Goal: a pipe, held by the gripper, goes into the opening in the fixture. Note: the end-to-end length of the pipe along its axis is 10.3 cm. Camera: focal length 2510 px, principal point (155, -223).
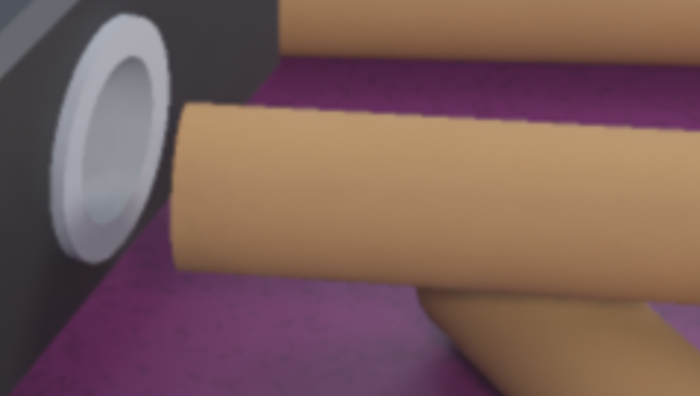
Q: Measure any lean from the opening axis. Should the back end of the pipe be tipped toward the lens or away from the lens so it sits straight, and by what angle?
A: Toward the lens, 12°
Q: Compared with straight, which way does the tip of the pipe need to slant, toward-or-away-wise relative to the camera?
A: Away from the camera
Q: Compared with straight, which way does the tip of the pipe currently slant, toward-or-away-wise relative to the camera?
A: Toward the camera
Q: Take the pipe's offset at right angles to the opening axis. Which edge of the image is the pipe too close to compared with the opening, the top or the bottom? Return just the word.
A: bottom
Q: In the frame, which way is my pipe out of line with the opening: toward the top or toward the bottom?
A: bottom
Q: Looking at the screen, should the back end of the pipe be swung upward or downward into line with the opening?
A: downward
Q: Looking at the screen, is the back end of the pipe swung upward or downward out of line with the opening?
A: upward
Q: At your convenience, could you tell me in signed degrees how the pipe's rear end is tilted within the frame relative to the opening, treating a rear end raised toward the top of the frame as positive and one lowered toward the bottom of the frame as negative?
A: +9°
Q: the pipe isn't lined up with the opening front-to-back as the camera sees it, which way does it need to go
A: forward, toward the camera
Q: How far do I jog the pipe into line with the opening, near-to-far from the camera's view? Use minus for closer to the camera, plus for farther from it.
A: -1.9 mm
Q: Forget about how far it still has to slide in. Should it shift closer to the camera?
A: Yes
